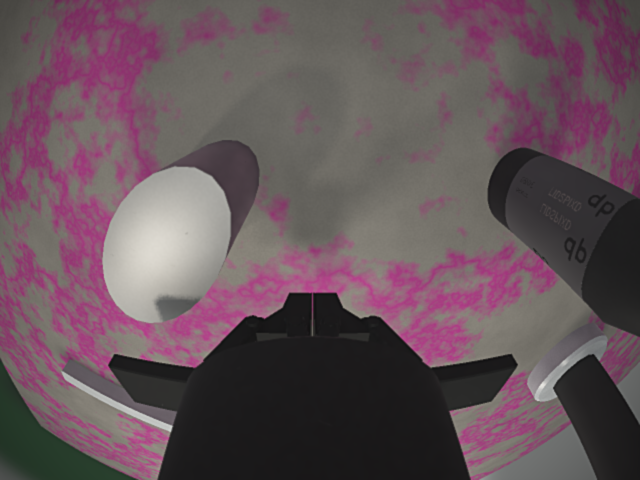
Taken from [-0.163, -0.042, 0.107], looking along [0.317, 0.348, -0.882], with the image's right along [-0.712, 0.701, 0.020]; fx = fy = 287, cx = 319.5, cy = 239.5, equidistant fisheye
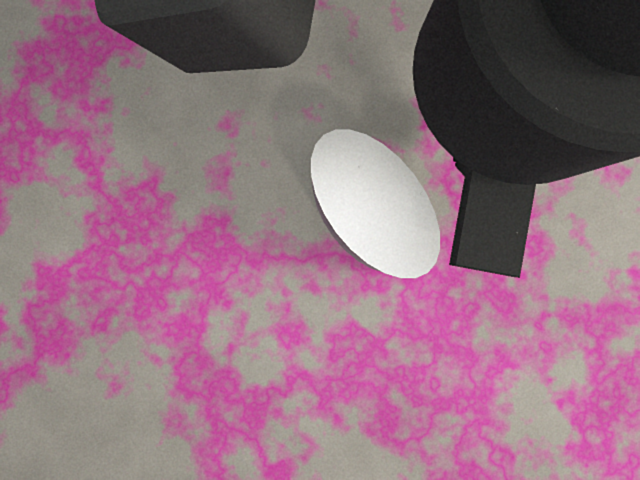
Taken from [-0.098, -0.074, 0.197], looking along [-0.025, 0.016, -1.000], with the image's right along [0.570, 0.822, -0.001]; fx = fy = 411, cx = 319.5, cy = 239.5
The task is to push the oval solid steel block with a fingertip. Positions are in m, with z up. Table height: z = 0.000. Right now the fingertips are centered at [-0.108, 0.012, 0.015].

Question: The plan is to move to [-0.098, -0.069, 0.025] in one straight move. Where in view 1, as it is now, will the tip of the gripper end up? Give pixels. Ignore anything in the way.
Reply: [126, 198]

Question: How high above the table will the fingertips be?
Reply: 0.025 m

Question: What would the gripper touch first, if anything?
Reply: The oval solid steel block
